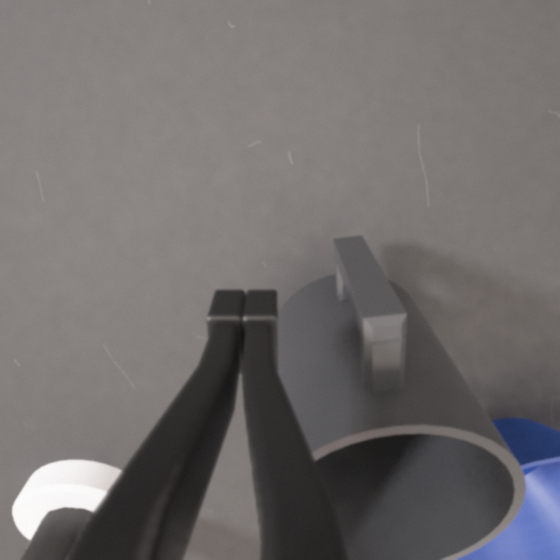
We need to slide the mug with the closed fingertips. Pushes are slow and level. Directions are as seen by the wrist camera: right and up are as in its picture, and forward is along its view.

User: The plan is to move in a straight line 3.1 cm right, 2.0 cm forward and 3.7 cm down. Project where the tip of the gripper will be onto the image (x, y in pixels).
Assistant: [342, 415]

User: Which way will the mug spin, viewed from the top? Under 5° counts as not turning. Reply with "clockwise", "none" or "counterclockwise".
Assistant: none

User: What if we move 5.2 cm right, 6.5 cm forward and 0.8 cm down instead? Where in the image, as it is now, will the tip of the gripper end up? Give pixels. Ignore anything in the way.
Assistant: [370, 319]

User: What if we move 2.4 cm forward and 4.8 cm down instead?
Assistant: [253, 443]

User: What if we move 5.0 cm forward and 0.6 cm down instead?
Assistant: [257, 317]

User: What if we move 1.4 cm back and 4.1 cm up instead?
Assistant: [241, 158]

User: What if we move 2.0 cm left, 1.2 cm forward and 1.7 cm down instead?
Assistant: [187, 365]

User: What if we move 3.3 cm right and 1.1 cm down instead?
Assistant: [361, 352]

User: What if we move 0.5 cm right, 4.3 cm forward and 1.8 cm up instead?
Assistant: [268, 261]
